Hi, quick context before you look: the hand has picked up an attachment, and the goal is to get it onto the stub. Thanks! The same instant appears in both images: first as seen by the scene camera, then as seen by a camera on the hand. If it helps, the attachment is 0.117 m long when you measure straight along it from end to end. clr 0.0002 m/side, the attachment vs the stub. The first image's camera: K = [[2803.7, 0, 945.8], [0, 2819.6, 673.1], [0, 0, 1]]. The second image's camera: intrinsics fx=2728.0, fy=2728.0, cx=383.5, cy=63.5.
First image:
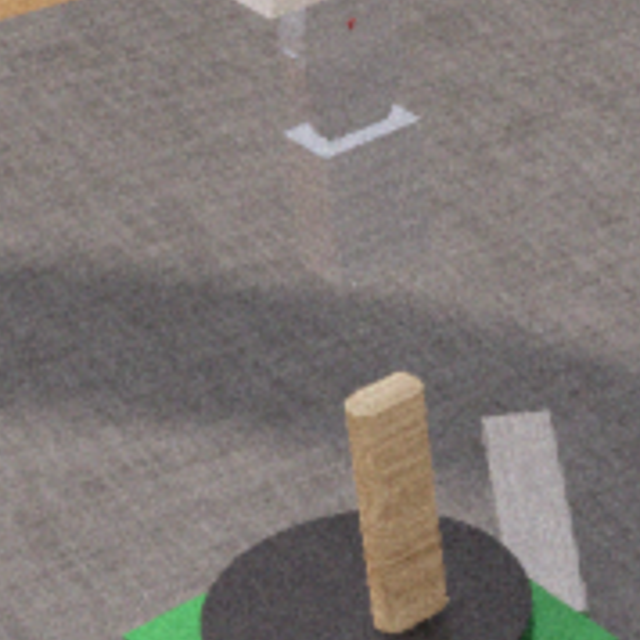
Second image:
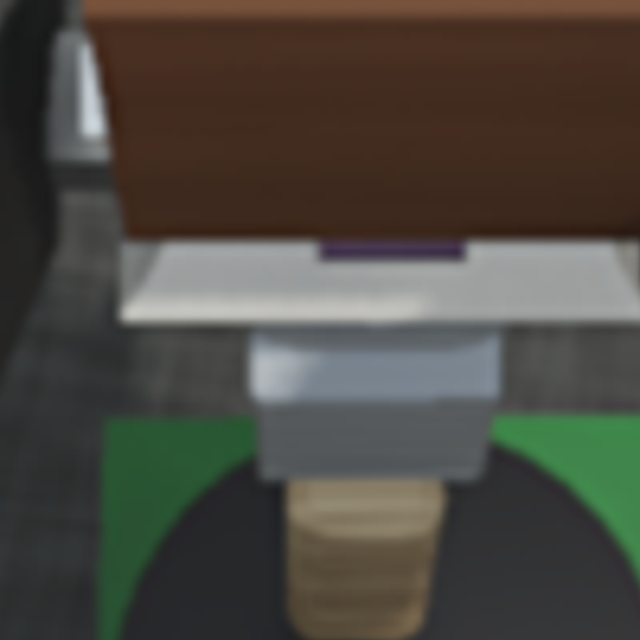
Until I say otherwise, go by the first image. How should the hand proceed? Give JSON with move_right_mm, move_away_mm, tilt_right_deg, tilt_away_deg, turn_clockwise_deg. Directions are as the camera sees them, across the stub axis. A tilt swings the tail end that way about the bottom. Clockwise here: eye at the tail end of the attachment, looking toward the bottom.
{"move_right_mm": -0.2, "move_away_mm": 0.0, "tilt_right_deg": 0, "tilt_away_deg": 0, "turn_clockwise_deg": 0}
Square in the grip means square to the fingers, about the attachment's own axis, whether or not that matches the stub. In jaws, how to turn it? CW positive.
+3°
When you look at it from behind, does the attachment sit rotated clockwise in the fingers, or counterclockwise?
counterclockwise
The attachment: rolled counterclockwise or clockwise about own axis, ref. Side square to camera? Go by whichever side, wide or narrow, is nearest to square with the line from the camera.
Counterclockwise
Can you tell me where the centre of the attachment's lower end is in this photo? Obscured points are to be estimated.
(367, 256)
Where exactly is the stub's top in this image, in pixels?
(382, 386)
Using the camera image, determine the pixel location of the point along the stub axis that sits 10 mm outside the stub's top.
(376, 338)
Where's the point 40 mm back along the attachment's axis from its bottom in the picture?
(341, 41)
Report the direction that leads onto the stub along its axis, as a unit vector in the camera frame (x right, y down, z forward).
[-0.02, 0.77, 0.64]
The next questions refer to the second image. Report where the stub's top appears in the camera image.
(365, 492)
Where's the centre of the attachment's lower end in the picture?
(370, 413)
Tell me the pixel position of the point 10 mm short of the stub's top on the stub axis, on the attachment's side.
(368, 465)
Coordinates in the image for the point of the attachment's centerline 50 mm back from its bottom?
(383, 215)
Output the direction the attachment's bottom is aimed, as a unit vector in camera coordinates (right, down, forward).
[-0.02, 0.39, 0.92]
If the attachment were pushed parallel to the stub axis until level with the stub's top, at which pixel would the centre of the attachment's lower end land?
(363, 492)
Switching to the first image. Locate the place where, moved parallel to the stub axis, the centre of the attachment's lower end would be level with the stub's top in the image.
(383, 386)
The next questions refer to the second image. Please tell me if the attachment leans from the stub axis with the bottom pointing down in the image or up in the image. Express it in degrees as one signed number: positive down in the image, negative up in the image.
0
